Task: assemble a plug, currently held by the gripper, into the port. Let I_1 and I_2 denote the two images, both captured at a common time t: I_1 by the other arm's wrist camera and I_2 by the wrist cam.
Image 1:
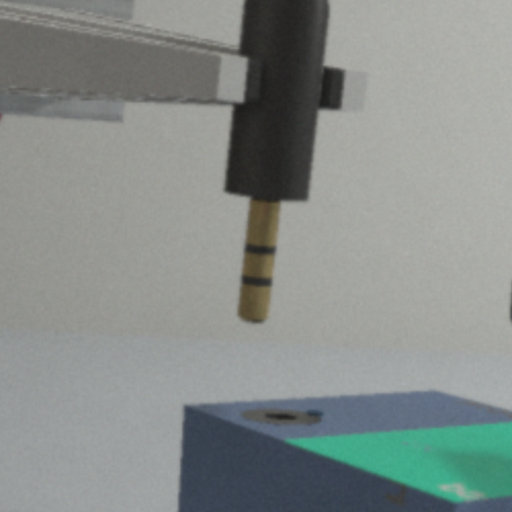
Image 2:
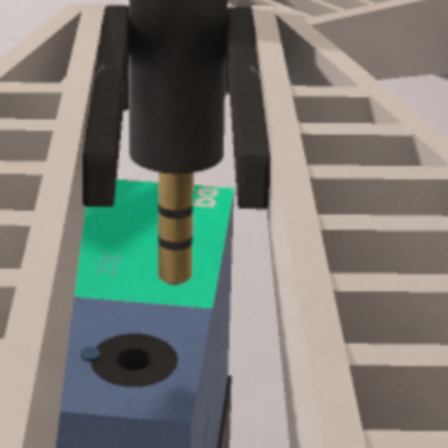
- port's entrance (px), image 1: [281, 417]
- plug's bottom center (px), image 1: [252, 321]
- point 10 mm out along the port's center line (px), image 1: [286, 329]
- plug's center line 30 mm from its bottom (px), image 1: [282, 48]
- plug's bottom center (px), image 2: [174, 279]
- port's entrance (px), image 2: [134, 359]
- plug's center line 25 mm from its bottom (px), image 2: [177, 49]
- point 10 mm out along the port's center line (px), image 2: [134, 279]
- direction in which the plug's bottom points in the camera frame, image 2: [-0.01, 0.94, 0.33]
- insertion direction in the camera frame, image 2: [-0.01, 0.92, 0.40]
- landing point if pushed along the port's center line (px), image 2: [173, 367]
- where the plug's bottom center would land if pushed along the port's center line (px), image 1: [246, 417]
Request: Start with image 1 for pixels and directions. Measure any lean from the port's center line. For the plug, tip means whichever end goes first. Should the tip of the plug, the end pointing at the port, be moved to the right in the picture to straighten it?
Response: Yes
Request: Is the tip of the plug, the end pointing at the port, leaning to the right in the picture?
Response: No
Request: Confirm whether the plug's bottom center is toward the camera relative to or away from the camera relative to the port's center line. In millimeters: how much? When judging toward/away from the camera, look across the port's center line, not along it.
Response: toward, 1.9 mm
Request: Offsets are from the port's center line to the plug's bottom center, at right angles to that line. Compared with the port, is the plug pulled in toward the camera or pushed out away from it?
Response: Pulled in
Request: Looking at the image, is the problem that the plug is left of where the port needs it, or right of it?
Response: It's left of it.
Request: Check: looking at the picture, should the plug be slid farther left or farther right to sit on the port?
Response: Farther right
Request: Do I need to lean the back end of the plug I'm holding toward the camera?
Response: No.
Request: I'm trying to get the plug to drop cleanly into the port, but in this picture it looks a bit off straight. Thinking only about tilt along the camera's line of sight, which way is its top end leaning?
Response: Toward the camera
